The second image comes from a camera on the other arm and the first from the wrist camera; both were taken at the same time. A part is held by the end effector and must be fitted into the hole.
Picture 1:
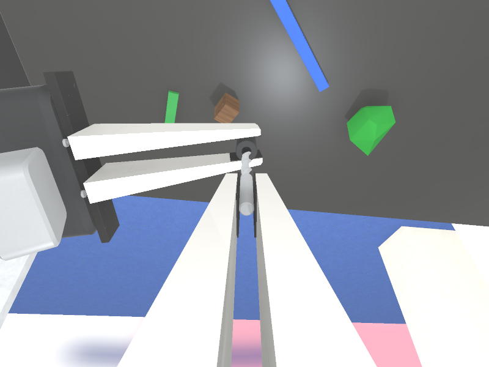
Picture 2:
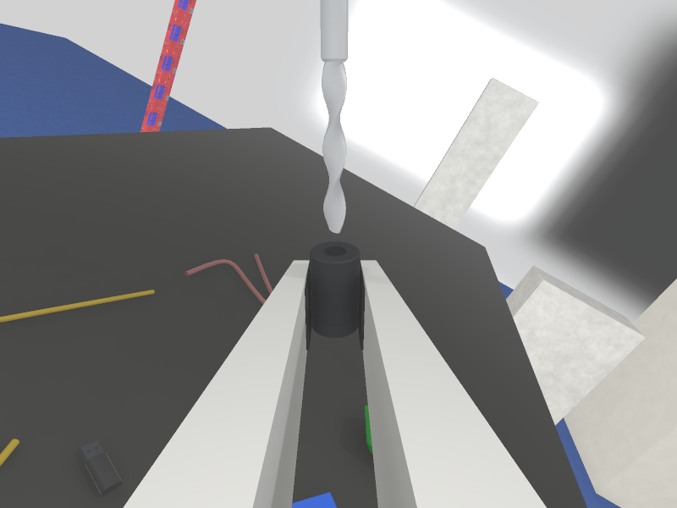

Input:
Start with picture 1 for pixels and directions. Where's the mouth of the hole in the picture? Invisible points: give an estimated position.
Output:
(246, 151)

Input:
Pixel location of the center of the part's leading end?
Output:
(246, 154)

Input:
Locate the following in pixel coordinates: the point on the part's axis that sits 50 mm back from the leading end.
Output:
(246, 187)

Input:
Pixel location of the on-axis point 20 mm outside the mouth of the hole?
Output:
(246, 161)

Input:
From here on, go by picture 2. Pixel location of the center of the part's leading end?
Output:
(334, 229)

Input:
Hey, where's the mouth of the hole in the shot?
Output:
(334, 251)

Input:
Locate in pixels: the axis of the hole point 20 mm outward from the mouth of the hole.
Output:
(334, 177)

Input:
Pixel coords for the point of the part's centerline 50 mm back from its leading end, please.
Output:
(334, 3)

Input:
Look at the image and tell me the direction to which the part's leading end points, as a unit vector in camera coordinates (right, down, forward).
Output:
[0.00, 0.90, 0.43]

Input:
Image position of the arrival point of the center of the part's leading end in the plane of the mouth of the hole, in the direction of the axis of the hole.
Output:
(334, 251)

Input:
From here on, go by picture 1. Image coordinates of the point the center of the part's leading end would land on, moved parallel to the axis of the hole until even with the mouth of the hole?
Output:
(246, 151)

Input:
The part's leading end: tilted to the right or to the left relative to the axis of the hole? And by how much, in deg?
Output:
0°
